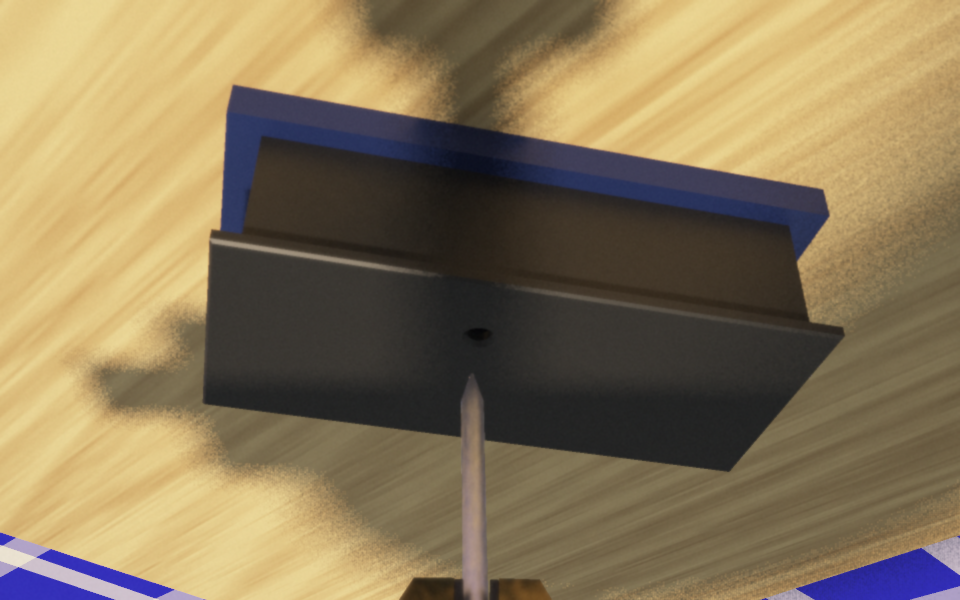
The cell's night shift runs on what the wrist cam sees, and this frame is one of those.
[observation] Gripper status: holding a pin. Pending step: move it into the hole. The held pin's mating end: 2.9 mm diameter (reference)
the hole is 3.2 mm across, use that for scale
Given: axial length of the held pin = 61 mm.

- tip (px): x=471, y=374
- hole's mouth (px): x=478, y=337
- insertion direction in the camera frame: [0.02, -0.79, 0.61]
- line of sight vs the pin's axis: 55°
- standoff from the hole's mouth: 5.8 mm
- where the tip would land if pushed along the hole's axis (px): x=472, y=337
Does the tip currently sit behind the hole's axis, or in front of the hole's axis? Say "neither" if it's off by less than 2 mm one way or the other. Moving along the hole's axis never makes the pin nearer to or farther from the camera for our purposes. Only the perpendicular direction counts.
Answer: neither
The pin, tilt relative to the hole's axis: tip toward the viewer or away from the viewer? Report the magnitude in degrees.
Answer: 1° away
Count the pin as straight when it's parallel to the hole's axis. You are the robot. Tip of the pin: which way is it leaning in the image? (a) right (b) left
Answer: b
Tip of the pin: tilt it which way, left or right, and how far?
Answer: 2° to the right
